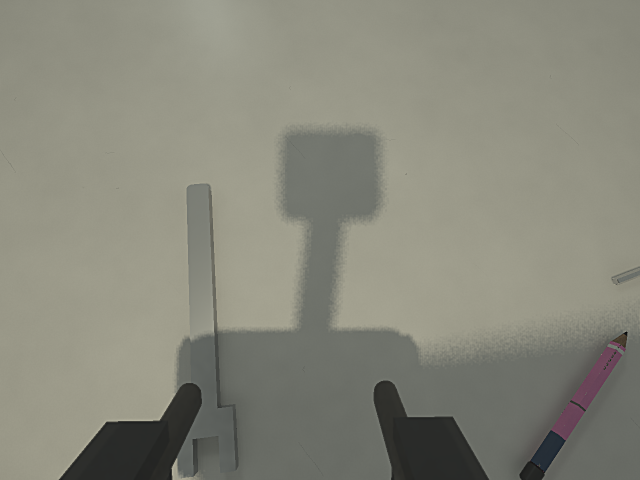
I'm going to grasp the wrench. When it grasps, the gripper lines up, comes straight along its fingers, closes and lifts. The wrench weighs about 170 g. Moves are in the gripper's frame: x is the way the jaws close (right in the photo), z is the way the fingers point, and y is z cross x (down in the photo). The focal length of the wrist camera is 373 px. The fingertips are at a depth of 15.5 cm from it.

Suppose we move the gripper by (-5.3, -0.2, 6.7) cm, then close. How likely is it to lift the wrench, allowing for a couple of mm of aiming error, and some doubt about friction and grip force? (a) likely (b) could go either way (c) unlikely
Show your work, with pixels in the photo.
Open fingertips: (143, 326) and (265, 325)
Their height above the table: 0.6 cm
Way in: clear.
The fingers overlap it by 0.6 cm from their tips.
Width at the pads: 1.3 cm
Once gripped, the pads press on it about 5° from head-on.
Weight: about 170 g
Center of mass: (203, 329)
The pads can hold that.
Answer: a

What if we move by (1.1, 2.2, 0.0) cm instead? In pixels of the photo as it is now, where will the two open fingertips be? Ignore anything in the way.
(232, 442) and (398, 439)

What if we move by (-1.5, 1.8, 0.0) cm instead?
(169, 434) and (337, 432)

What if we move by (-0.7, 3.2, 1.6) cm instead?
(200, 439) and (351, 437)

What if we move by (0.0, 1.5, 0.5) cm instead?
(207, 420) and (370, 417)

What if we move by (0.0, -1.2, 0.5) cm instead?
(204, 363) and (372, 361)

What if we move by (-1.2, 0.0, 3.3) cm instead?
(197, 357) and (338, 356)

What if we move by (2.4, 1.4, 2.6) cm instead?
(269, 389) and (412, 388)

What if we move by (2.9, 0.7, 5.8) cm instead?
(284, 346) and (407, 345)
